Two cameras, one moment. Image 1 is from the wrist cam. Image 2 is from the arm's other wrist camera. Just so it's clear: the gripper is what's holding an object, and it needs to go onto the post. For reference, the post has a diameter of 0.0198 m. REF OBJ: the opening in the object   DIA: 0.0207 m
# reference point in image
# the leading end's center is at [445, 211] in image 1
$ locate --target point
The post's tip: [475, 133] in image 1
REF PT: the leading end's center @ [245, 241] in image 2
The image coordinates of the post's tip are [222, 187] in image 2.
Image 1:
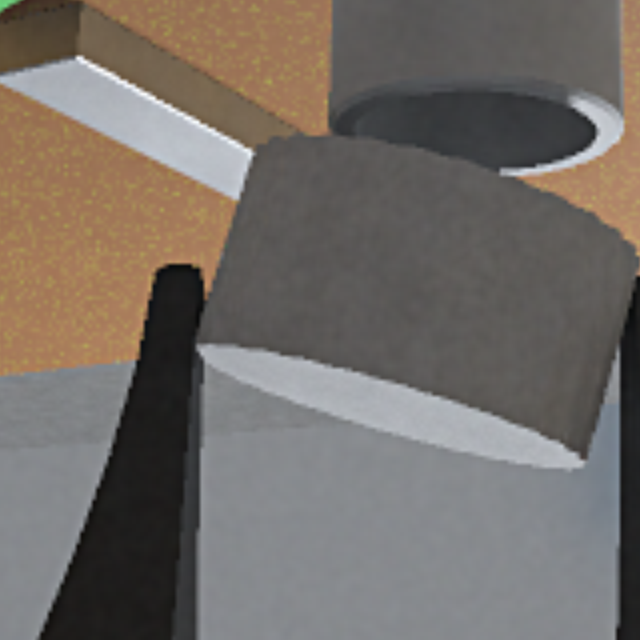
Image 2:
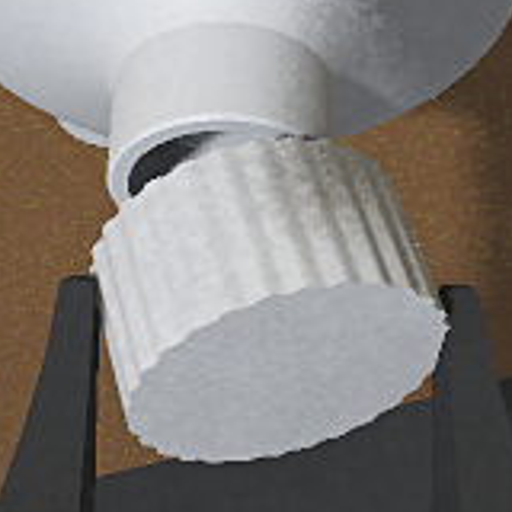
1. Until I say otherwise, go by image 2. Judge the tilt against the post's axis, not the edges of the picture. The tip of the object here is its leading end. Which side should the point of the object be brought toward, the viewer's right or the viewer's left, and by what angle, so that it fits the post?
The viewer's right, 15°

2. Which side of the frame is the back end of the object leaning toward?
Right

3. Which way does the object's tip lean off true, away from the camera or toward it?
Away

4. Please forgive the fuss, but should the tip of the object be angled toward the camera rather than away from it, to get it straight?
Yes

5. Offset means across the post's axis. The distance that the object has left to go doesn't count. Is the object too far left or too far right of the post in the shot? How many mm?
Right, 1.9 mm

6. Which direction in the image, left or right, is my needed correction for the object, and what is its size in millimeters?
Left, 1.9 mm
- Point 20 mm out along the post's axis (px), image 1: [472, 430]
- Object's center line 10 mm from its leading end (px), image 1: [403, 355]
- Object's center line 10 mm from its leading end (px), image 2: [277, 341]
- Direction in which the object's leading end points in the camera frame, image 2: [-0.26, -0.84, 0.47]
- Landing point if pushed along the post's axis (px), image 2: [245, 187]
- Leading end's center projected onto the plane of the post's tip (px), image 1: [446, 132]
